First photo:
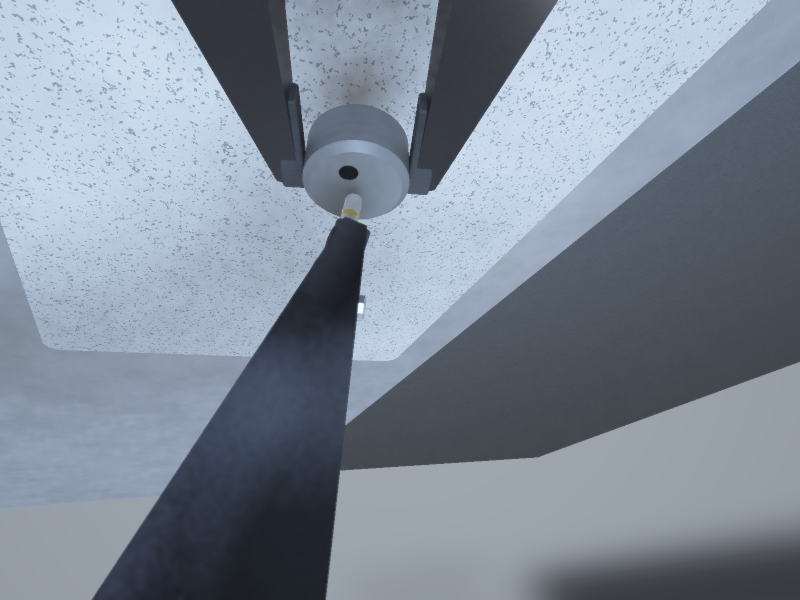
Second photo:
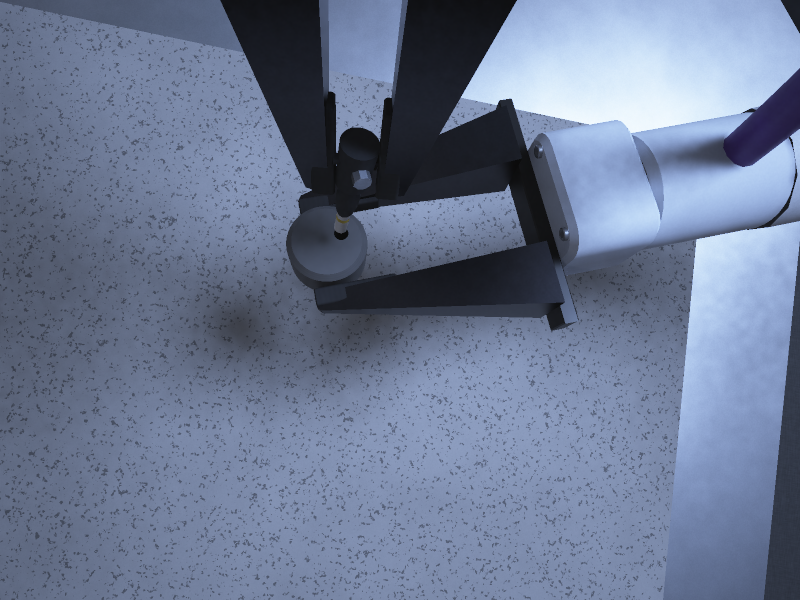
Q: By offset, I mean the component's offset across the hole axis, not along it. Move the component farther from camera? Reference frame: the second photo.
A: Yes
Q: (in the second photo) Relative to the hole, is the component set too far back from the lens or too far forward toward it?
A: Too far forward toward the lens, 2 mm.
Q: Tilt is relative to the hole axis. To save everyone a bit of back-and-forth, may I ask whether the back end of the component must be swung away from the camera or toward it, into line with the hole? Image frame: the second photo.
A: Toward
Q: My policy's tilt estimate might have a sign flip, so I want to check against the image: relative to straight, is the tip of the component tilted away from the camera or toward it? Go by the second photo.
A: The tip is tilted toward the camera.
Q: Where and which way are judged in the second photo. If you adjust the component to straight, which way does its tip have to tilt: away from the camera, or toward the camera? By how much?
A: Away from the camera, 9 degrees
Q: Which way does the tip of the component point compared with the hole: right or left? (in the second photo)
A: Left
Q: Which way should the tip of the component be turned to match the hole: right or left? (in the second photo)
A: Right
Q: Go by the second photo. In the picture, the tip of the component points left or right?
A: left
